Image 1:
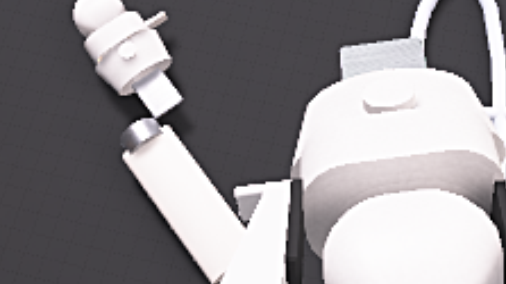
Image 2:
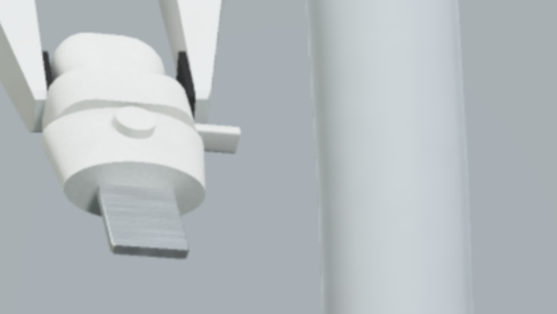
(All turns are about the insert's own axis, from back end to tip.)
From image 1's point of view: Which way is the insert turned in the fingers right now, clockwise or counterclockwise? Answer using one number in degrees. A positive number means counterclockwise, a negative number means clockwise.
7
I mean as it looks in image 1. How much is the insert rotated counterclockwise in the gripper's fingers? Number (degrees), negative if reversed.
7
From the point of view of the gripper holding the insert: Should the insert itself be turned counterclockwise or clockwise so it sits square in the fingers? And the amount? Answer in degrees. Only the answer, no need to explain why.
clockwise, 7°
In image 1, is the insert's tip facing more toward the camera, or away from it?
away
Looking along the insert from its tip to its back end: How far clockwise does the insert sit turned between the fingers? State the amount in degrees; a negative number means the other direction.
7
